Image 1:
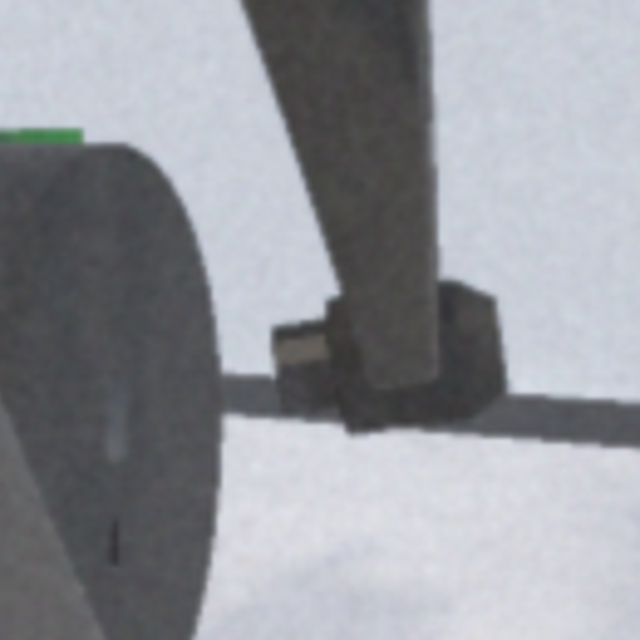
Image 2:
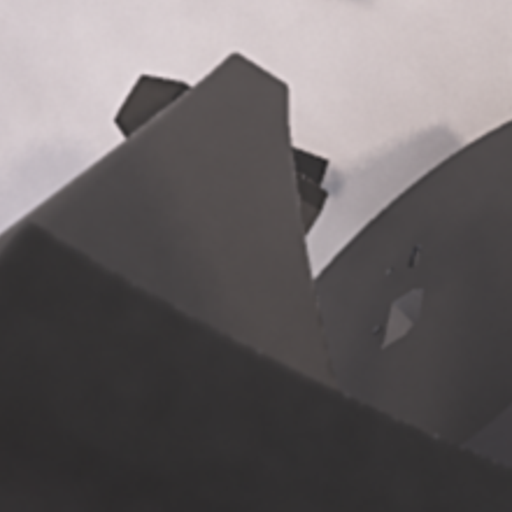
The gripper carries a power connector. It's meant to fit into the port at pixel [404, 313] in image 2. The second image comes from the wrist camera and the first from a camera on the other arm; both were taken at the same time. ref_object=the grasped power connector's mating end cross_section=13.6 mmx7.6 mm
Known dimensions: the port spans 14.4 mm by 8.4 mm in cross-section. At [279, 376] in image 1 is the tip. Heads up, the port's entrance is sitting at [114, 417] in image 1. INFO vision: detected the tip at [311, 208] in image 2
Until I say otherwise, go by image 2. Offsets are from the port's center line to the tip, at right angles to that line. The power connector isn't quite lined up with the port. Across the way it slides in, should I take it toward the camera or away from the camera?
away
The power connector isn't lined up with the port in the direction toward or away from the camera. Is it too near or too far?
Too near
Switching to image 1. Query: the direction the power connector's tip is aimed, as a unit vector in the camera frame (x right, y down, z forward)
[-0.93, 0.15, 0.34]
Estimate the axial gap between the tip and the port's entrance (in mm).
29.8 mm
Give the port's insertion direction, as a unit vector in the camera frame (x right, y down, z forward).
[-0.87, -0.04, 0.49]
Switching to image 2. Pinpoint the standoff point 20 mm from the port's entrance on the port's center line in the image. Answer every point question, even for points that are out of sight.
[333, 243]
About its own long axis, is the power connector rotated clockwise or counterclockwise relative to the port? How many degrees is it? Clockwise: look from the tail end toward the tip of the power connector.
Counterclockwise, 29.2 degrees
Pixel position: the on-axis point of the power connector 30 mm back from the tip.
[152, 111]
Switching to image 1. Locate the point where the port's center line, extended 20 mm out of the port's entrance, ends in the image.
[232, 425]
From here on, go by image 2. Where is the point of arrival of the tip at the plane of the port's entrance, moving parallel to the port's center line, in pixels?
[428, 326]
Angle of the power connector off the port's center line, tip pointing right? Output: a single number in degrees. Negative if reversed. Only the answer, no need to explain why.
14.2
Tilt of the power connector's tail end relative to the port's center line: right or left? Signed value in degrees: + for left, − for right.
14.2
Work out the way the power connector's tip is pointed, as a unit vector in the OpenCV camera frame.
[0.82, 0.52, 0.21]
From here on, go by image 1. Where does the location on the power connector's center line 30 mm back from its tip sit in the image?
[475, 347]
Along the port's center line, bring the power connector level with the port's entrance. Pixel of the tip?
[97, 367]
